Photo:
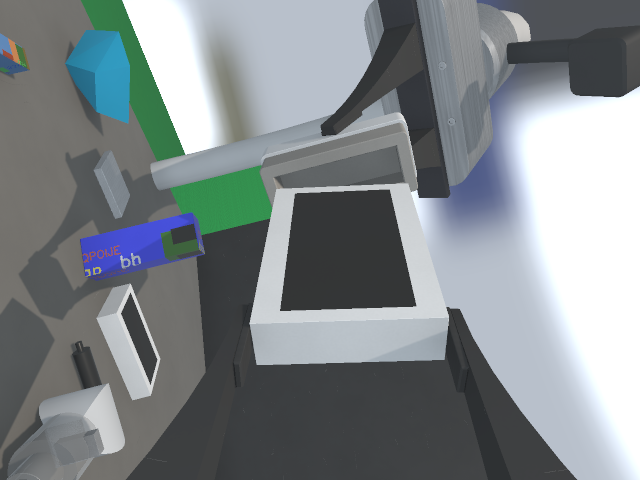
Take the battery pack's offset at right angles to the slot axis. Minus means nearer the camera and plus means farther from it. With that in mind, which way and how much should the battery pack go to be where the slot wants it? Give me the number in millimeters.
-4.5 mm
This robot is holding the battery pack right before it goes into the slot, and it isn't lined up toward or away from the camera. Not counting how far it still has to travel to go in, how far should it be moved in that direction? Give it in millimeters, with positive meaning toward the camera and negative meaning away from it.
+4.5 mm
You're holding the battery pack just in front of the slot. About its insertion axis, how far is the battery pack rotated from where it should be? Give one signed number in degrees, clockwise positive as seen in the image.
+13°
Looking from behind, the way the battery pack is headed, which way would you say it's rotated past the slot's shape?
Clockwise.
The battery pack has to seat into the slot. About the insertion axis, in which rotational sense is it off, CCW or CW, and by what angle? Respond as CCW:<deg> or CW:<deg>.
CW:13
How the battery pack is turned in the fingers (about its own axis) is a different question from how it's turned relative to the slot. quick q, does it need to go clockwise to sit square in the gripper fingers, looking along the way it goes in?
yes
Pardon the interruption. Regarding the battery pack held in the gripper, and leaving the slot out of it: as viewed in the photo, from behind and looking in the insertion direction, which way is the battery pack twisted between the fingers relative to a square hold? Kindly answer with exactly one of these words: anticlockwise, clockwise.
anticlockwise
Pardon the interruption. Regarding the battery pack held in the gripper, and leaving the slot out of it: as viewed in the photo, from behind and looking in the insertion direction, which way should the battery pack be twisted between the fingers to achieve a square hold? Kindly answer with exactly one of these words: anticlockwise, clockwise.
clockwise
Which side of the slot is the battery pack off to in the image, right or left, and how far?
Right, 1.5 mm
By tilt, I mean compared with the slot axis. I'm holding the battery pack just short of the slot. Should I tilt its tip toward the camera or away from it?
Away from the camera.
